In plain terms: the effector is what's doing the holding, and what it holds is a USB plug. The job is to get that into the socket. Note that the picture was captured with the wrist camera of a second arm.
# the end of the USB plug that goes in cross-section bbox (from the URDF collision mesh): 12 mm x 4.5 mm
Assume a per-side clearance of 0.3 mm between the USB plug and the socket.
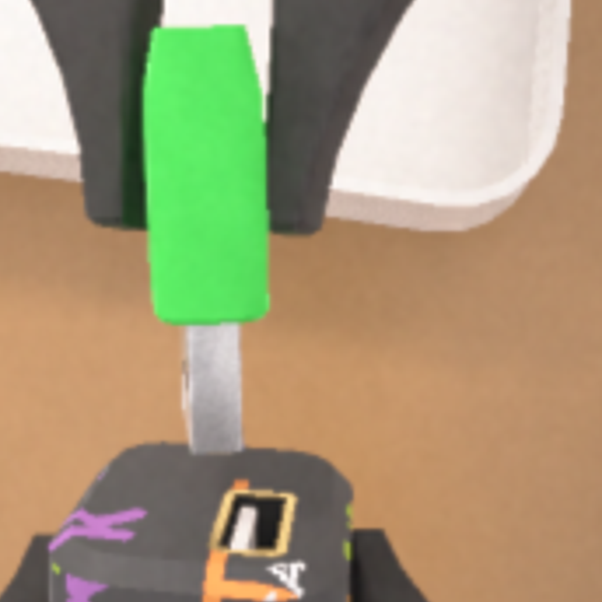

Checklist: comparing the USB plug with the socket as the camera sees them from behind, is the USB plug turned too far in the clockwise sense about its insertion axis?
No
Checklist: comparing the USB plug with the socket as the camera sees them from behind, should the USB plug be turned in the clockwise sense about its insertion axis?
Yes
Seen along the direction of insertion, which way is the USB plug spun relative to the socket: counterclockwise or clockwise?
It's spun counterclockwise.
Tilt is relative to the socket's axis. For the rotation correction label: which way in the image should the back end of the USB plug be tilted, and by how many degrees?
Right, 3°
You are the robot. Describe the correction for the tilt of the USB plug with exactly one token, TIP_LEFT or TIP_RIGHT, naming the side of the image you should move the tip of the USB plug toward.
TIP_LEFT
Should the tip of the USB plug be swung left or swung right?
It should be swung left.
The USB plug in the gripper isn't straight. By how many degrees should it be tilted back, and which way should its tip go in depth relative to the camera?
2°, tip toward the camera
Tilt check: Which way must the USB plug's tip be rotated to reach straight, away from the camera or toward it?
The tip must be rotated 2° toward the camera.
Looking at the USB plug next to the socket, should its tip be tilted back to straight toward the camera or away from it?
Its tip should be tilted back toward the camera.
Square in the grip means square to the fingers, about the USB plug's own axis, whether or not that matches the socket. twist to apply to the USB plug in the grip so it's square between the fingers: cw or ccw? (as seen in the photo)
cw
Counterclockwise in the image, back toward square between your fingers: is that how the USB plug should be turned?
No
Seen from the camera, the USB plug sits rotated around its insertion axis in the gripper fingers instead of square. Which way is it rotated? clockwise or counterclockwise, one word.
counterclockwise
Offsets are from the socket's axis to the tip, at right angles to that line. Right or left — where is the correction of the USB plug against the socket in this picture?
Right
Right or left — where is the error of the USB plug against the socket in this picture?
Left
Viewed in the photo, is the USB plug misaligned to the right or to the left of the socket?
Left
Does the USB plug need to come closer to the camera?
Yes.
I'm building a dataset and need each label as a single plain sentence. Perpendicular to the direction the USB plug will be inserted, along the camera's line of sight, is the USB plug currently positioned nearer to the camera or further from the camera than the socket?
It is positioned further from the camera.
